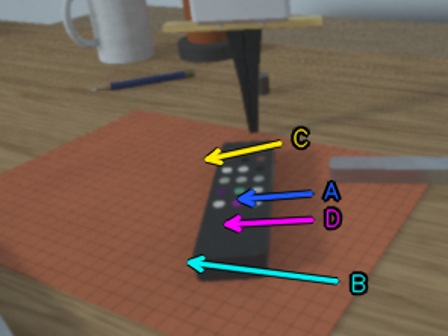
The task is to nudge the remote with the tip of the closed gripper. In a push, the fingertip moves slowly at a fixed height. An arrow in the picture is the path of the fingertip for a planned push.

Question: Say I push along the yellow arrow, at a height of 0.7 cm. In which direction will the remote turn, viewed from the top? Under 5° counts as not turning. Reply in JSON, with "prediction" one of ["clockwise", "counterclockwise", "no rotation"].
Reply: {"prediction": "counterclockwise"}
